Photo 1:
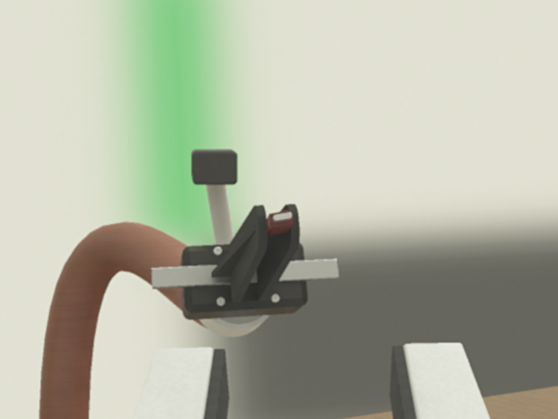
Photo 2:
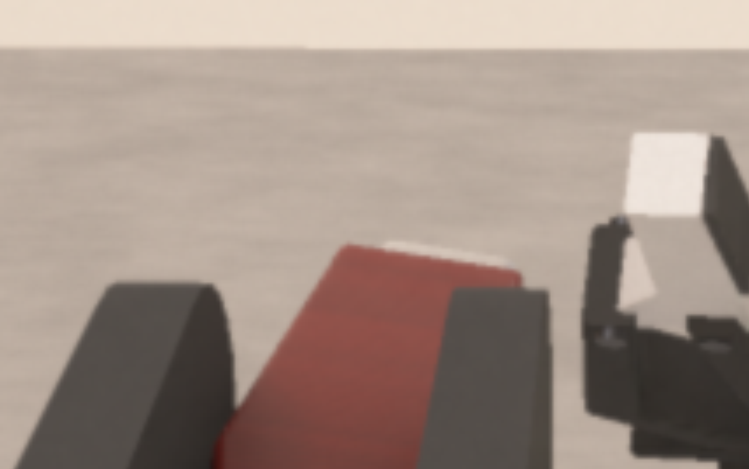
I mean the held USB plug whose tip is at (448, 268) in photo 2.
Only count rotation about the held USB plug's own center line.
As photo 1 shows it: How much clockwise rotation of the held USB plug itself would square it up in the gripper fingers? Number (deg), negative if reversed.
7
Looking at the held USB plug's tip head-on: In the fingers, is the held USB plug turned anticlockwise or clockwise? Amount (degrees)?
anticlockwise, 7°
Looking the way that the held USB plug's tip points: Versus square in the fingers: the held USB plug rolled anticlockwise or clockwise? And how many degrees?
clockwise, 7°
